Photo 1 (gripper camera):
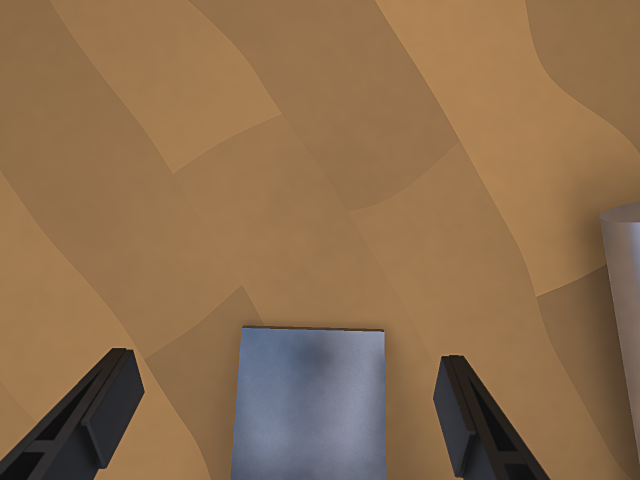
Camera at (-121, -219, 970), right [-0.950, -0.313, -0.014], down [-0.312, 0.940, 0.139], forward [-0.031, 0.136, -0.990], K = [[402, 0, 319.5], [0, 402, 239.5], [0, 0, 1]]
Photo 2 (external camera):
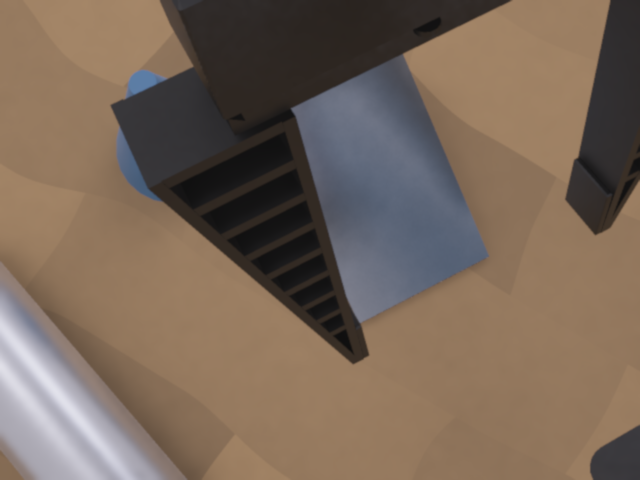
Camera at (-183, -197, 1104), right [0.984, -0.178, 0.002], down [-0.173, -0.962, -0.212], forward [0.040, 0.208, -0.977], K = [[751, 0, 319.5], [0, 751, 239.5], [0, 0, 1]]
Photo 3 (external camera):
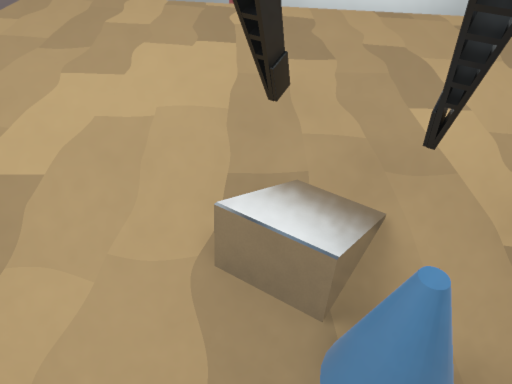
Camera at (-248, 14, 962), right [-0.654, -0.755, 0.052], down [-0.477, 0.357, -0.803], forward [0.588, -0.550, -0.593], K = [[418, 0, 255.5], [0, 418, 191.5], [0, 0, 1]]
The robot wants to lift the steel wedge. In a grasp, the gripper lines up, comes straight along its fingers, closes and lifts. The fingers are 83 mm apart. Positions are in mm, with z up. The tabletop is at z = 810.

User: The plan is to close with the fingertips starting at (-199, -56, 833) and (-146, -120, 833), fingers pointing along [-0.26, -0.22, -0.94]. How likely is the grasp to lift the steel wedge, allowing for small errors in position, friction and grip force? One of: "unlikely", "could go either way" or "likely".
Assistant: unlikely
